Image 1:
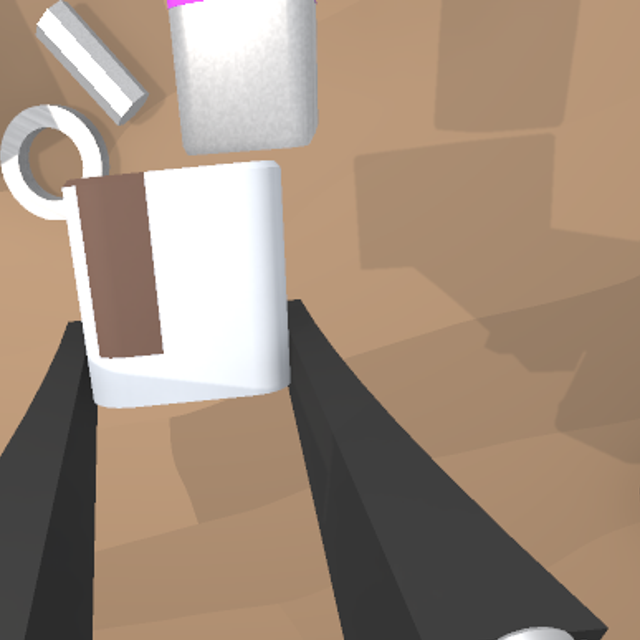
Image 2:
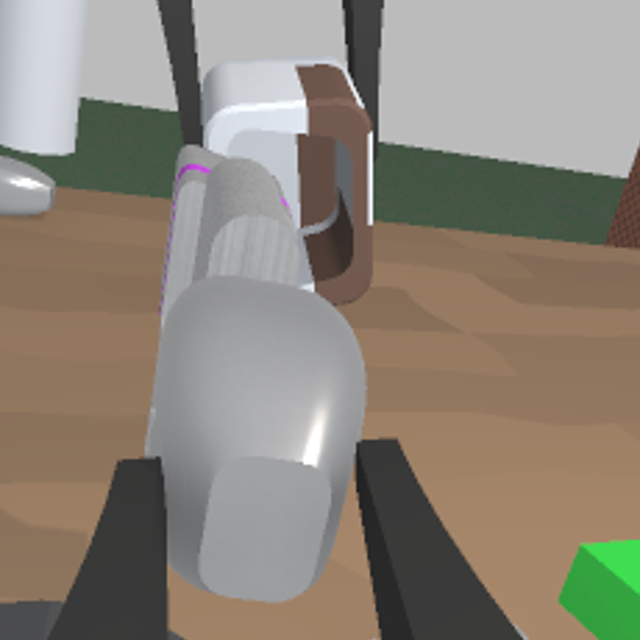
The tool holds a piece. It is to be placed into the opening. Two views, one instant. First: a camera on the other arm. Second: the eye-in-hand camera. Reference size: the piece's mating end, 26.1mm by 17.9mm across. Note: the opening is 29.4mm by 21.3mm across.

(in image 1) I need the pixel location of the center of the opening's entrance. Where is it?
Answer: x=170, y=172

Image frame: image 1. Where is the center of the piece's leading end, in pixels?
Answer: x=254, y=143

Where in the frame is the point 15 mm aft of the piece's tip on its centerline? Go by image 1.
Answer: x=247, y=28

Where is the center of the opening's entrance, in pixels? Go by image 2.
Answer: x=292, y=213

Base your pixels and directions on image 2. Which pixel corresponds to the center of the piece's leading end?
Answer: x=220, y=229

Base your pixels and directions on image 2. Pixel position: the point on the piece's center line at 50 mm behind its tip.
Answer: x=234, y=322

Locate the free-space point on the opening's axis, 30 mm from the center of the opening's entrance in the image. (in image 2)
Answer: x=308, y=283

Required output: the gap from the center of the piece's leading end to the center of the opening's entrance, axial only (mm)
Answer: 3.0 mm

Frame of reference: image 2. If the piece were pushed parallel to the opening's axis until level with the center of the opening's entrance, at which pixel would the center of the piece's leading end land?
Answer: x=220, y=223

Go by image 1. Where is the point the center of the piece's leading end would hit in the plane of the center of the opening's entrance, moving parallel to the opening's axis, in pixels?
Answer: x=255, y=164

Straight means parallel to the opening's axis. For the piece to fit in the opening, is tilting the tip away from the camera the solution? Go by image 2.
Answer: No

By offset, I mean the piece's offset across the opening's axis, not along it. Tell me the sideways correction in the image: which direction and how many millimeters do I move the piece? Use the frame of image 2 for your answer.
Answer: Right, 12.9 mm

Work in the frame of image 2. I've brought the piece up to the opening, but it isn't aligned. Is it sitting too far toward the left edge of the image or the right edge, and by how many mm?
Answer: The left edge, 12.9 mm

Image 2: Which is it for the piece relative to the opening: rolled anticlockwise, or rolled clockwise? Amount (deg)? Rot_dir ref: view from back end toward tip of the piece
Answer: Clockwise, 15°

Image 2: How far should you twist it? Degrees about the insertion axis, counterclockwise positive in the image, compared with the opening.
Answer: +15

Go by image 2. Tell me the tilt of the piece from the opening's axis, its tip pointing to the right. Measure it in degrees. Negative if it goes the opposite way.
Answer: -2

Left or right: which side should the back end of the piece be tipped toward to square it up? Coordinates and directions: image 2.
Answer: Left
